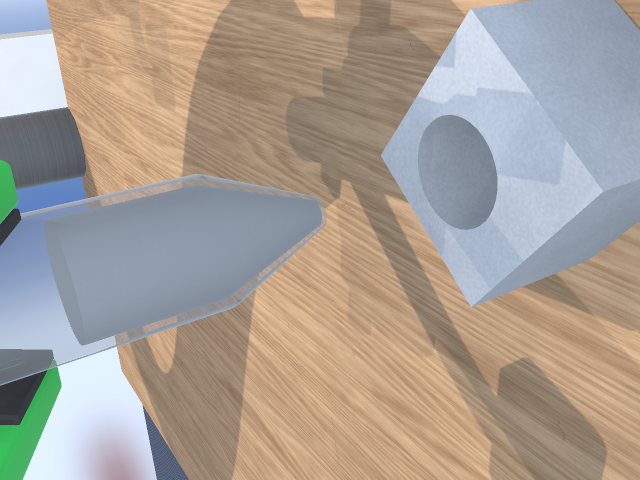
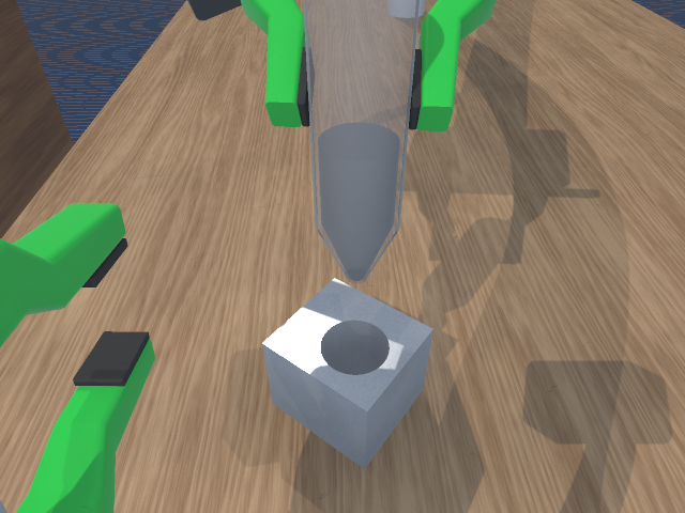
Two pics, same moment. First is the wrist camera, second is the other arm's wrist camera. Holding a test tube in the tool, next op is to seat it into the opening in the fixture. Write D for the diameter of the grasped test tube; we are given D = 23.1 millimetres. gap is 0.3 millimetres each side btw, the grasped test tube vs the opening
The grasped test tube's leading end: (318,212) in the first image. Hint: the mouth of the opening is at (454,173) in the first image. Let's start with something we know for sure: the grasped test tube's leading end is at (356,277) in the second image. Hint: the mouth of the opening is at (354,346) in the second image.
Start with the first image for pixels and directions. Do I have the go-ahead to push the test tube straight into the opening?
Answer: Yes. It's lined up and straight, so guide it straight in.
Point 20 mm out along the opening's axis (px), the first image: (374,195)
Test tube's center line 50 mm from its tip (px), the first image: (28,293)
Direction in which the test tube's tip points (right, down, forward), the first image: [0.85, -0.26, 0.46]
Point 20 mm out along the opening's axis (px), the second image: (355,305)
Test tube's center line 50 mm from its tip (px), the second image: (359,121)
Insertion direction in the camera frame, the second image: [0.01, 0.76, 0.65]
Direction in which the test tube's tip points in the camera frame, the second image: [0.01, 0.76, 0.65]
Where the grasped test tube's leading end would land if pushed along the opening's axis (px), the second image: (355,346)
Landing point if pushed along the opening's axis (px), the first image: (454,174)
